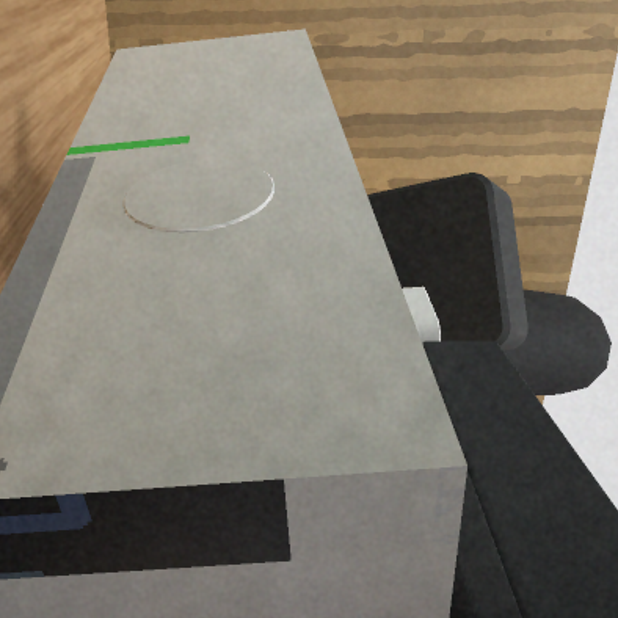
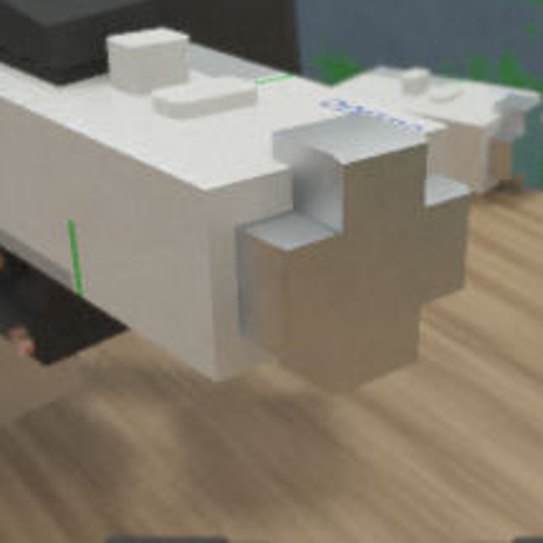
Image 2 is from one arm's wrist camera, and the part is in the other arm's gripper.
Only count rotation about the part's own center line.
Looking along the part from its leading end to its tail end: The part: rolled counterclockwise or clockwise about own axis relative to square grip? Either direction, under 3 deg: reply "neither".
Clockwise
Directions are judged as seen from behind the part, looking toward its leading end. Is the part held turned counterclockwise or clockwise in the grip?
Counterclockwise
